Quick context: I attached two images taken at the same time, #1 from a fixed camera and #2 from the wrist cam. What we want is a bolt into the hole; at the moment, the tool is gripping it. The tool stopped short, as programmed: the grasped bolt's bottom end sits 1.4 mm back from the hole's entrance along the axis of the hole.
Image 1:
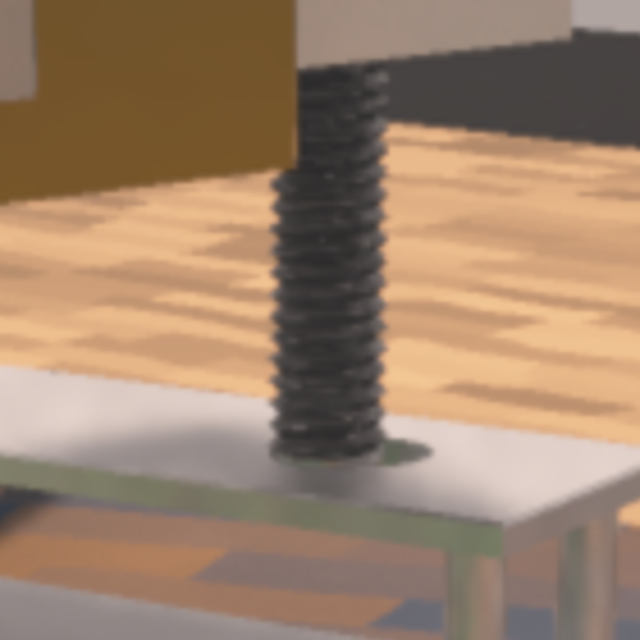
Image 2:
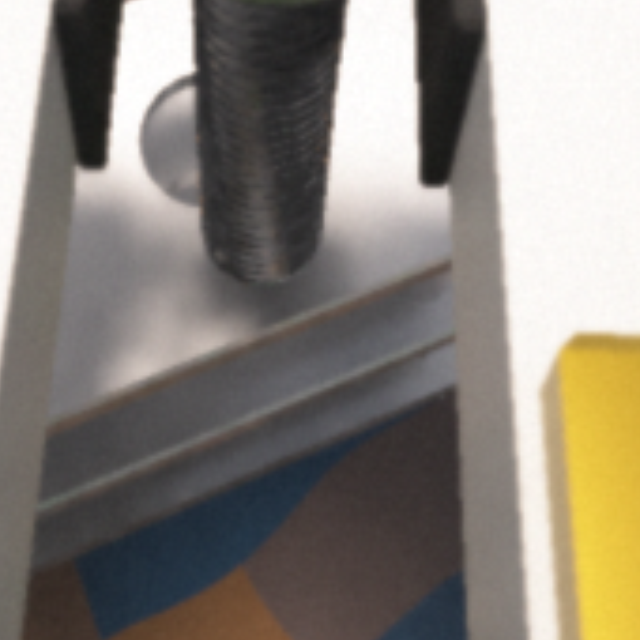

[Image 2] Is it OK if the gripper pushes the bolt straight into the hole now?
No. Move the bolt 4 mm left and 7 mm away from the camera. Then push it straight in.
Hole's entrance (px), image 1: (365, 451)
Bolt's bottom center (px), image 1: (327, 457)
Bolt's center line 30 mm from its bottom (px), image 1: (329, 97)
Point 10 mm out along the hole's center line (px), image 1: (366, 336)
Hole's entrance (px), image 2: (207, 136)
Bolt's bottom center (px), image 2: (261, 223)
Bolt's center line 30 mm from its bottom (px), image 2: (267, 49)
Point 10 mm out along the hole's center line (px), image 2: (206, 83)
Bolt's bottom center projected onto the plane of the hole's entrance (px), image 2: (261, 229)
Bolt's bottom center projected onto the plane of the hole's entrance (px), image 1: (327, 473)
